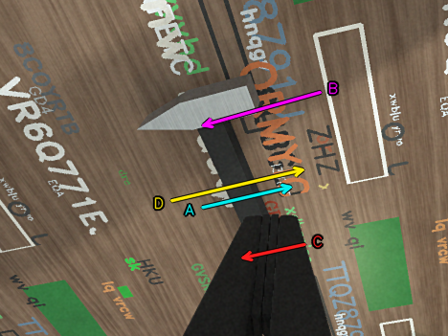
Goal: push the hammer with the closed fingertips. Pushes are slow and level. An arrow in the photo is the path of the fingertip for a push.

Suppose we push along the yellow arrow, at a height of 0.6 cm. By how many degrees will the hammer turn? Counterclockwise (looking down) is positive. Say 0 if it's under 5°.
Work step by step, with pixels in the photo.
The push goes from [171, 200] to [302, 169].
In the photo, it goes mostly right.
The center of mass is at [213, 118].
The push's line passes below the center of mass.
Pushing right, below the center of mass, turns it counterclockwise.
Answer: 46
